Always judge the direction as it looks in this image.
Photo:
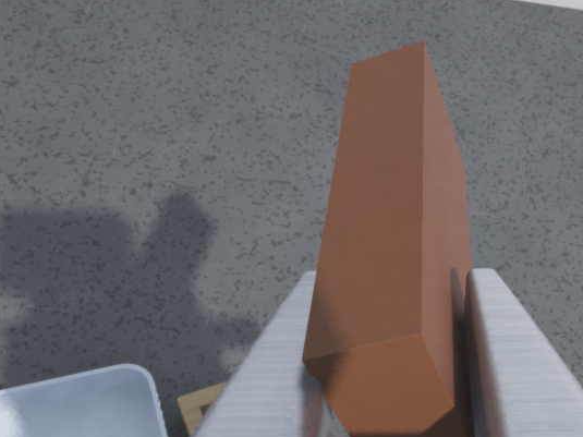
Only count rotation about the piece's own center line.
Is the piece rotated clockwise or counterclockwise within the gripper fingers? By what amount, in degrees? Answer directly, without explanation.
counterclockwise, 18°
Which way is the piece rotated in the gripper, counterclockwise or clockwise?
counterclockwise
